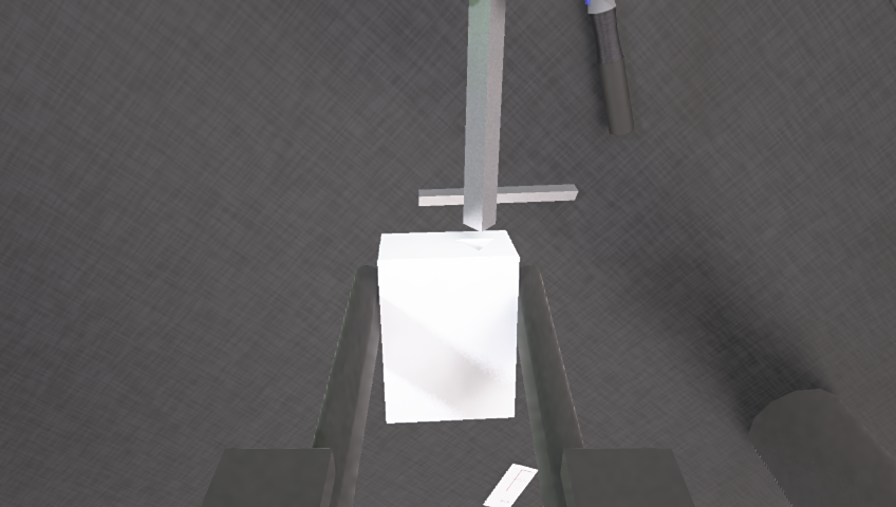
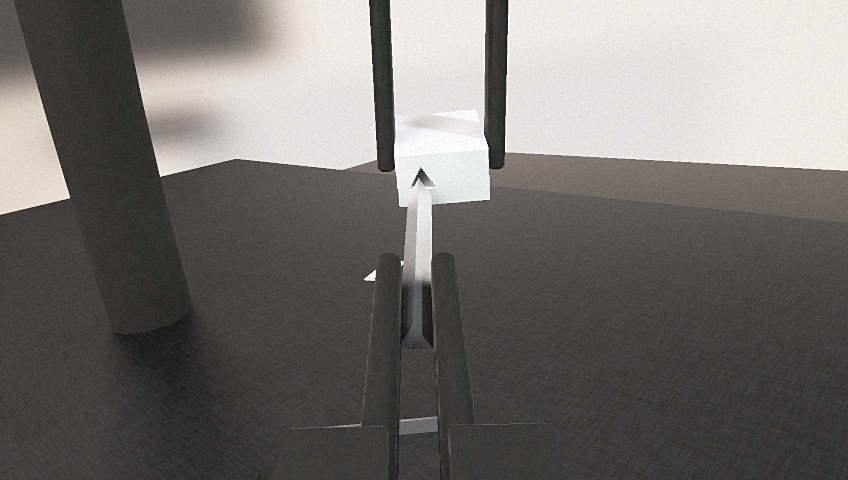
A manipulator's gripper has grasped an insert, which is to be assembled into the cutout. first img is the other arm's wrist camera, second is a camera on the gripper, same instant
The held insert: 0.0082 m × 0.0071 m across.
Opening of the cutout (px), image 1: (476, 242)
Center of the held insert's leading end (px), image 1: (480, 226)
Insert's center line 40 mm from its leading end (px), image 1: (486, 55)
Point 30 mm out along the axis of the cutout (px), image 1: (476, 119)
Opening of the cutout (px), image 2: (422, 181)
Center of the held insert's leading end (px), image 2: (419, 190)
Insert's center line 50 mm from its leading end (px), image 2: (416, 269)
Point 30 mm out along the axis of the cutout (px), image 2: (423, 221)
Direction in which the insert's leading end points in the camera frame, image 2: [0.01, -0.51, 0.86]
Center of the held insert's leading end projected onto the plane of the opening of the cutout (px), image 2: (419, 185)
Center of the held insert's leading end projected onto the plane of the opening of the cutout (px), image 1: (480, 240)
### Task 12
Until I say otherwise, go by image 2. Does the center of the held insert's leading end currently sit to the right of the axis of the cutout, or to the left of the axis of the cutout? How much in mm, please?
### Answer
Left, 1.0 mm
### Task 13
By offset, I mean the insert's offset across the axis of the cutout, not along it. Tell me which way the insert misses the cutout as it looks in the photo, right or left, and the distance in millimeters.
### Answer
Left, 1.0 millimeters
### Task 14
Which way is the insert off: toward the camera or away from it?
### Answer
Away from the camera, 1.7 mm.
